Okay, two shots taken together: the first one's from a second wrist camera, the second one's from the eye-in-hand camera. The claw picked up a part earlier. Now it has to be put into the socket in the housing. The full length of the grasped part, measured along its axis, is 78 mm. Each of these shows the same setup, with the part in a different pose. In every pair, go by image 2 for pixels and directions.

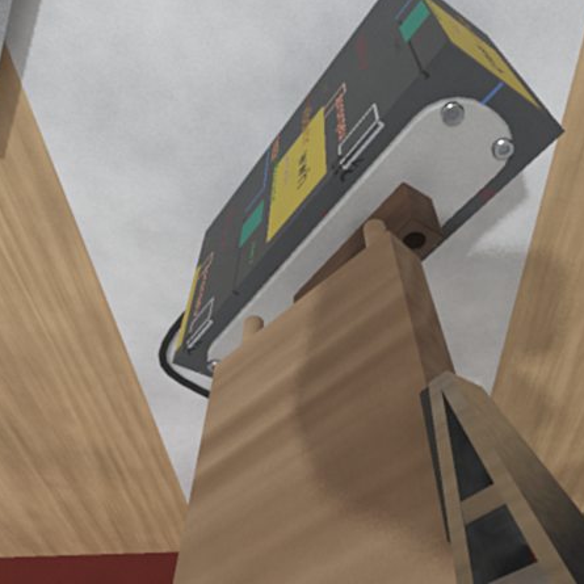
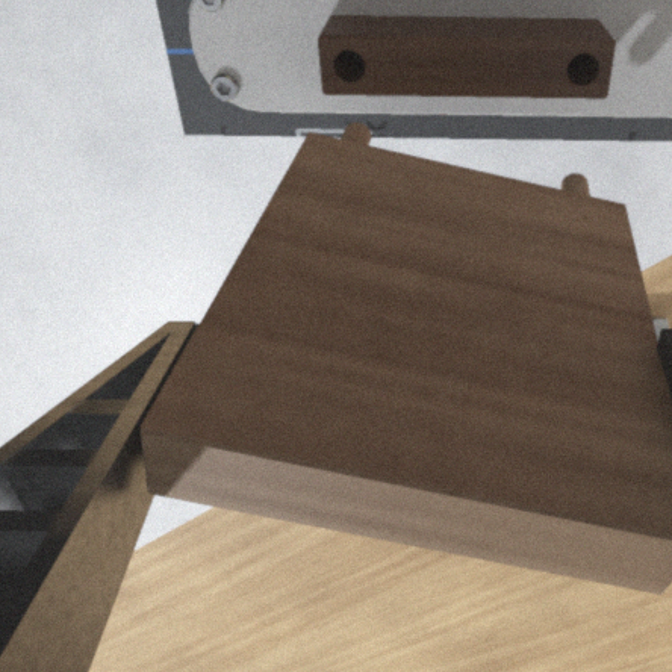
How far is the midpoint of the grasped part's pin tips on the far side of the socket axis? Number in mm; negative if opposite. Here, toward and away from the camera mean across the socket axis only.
15.8
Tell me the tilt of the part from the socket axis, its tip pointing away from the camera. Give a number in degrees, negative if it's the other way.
-2
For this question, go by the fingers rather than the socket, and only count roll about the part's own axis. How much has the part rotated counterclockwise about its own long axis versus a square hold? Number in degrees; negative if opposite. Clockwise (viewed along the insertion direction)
-11
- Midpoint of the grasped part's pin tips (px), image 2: (467, 159)
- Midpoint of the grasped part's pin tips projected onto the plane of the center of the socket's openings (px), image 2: (466, 152)

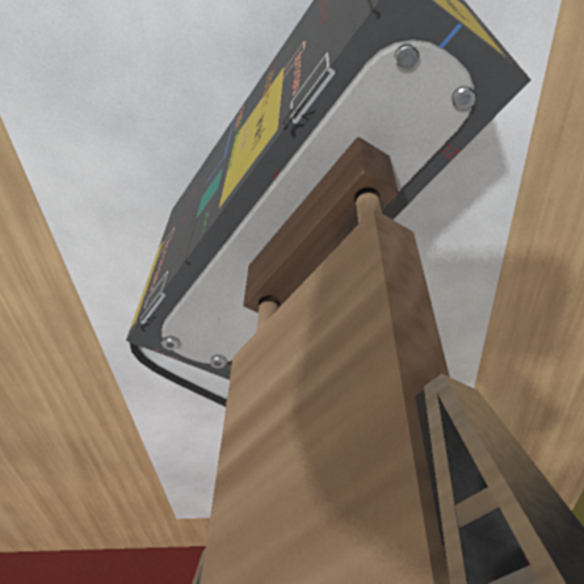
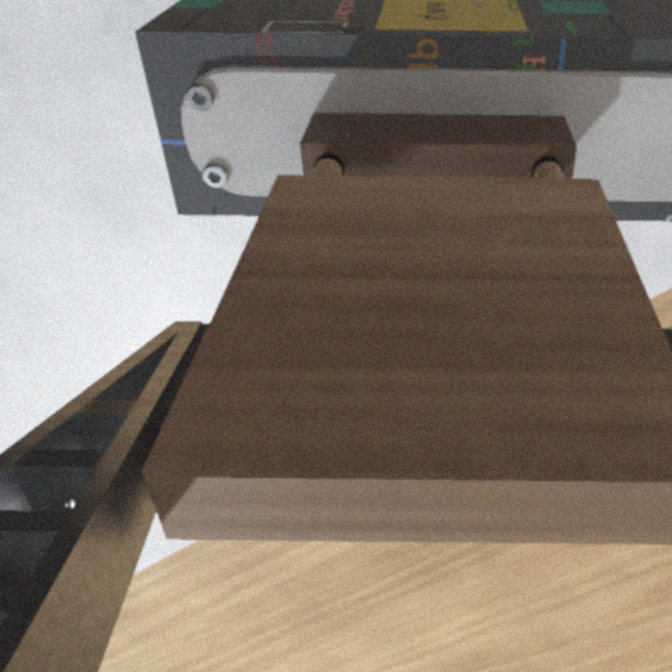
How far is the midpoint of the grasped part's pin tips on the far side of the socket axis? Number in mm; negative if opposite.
0.0
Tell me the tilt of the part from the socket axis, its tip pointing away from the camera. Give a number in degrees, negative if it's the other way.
0
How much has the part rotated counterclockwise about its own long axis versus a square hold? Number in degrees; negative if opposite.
0
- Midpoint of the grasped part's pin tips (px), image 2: (438, 171)
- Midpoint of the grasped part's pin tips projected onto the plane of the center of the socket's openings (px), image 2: (438, 168)

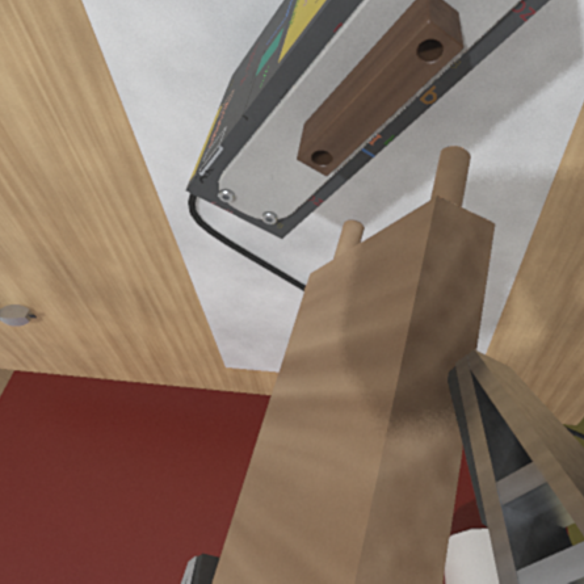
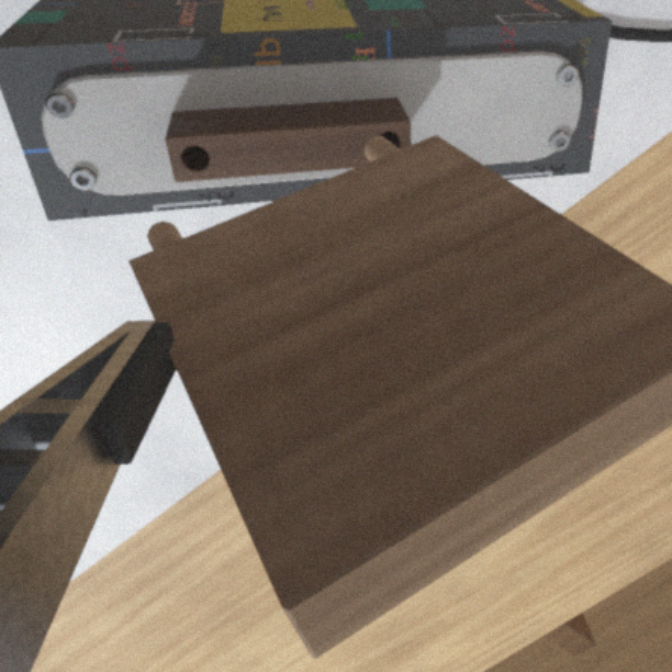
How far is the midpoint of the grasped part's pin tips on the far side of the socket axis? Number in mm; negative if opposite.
-4.8
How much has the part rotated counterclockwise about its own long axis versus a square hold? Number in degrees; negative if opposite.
10
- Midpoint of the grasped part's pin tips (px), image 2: (274, 188)
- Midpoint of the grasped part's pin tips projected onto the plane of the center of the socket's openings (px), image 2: (270, 131)

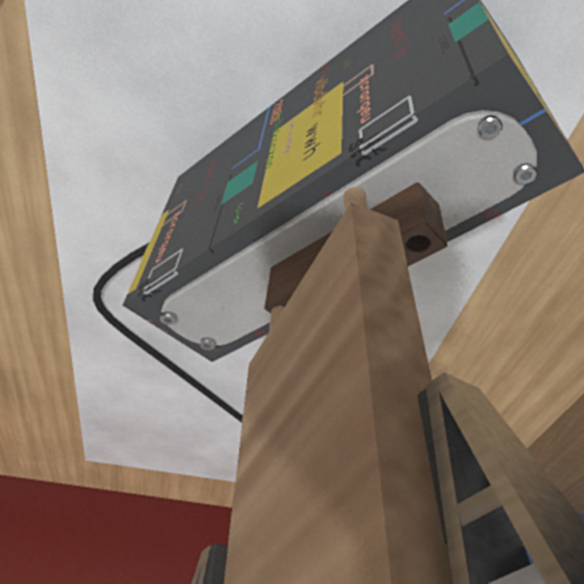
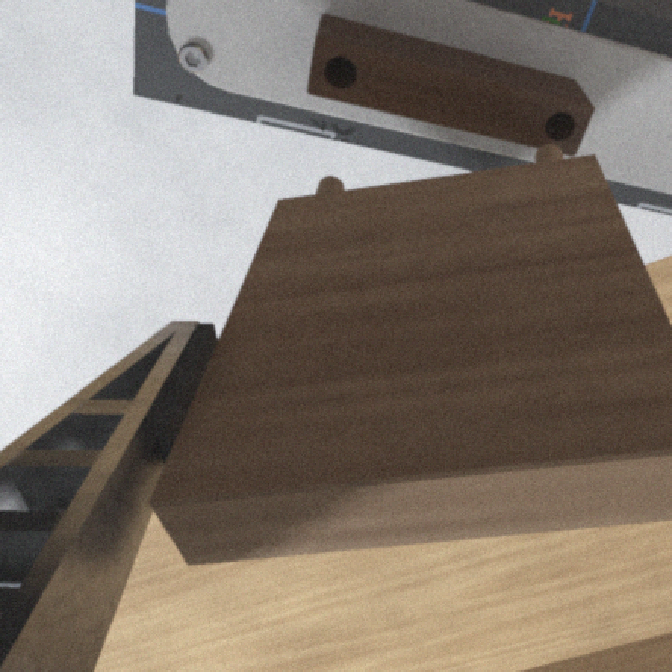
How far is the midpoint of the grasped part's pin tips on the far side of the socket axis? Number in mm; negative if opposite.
12.0
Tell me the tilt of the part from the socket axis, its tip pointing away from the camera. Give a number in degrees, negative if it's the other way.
2
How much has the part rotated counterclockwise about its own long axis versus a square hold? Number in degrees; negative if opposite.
10
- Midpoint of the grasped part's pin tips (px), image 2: (438, 171)
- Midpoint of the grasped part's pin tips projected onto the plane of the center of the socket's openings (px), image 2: (437, 166)

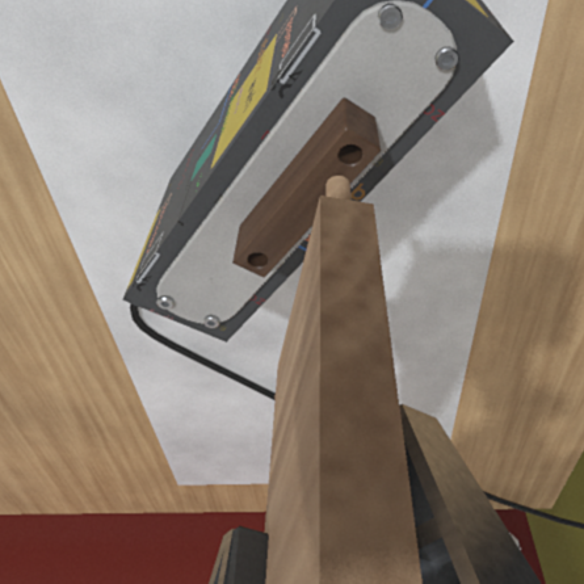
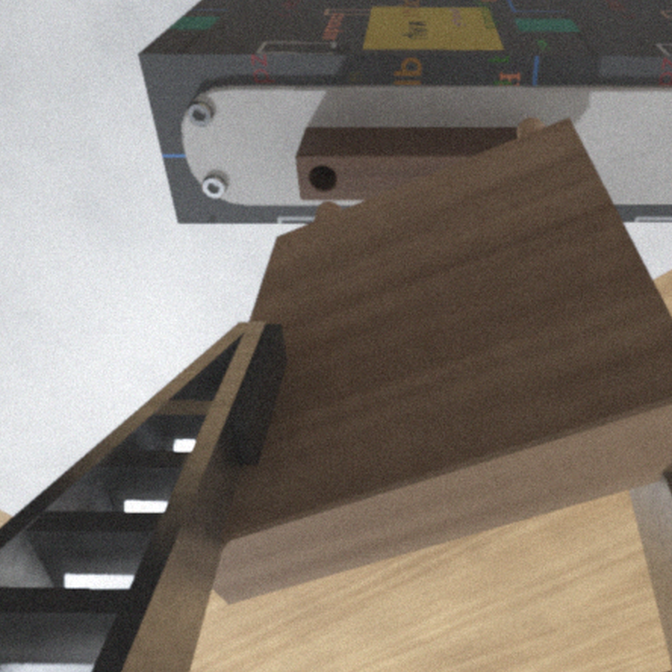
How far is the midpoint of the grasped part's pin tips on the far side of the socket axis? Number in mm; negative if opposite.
-6.1
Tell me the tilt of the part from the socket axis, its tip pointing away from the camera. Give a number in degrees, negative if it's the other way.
0
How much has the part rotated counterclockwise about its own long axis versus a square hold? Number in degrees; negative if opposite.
24
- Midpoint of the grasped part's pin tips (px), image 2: (426, 171)
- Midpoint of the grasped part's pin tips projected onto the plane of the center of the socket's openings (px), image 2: (426, 150)
